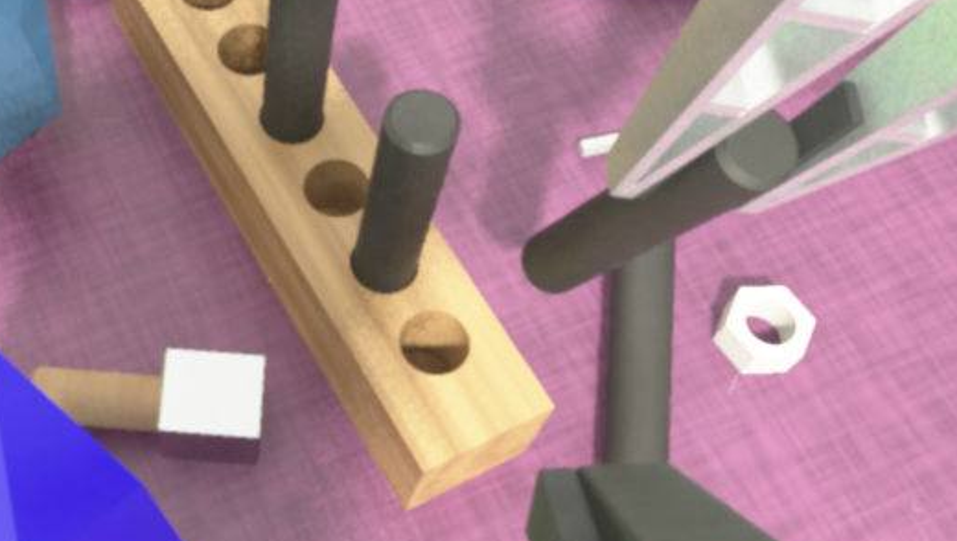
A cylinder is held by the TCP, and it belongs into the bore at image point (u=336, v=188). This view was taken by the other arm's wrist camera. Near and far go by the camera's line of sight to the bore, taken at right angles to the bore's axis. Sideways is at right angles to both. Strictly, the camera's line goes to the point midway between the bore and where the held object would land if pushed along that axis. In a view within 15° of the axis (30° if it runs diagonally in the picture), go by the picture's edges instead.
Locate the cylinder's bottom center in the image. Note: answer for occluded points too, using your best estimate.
[550, 263]

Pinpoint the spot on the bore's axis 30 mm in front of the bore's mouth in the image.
[351, 104]

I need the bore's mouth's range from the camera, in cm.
26.7 cm

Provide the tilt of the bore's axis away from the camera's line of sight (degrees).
31

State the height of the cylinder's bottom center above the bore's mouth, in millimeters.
6.5

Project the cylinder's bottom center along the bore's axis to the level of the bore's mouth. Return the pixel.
[542, 278]

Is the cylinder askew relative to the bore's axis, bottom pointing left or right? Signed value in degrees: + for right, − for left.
-13

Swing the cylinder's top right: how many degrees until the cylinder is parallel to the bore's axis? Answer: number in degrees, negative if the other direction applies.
-13

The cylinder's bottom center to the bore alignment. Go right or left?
Left

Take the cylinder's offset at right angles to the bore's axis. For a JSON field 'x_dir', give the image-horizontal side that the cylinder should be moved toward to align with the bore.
left

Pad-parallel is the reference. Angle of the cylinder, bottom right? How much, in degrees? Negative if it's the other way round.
7

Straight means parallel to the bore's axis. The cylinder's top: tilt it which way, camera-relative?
Away from the camera.

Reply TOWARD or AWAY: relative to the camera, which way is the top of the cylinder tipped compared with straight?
TOWARD

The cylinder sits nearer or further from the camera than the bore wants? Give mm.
Nearer, 5.8 mm.

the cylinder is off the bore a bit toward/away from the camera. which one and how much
toward, 5.8 mm

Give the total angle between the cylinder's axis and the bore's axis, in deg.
16
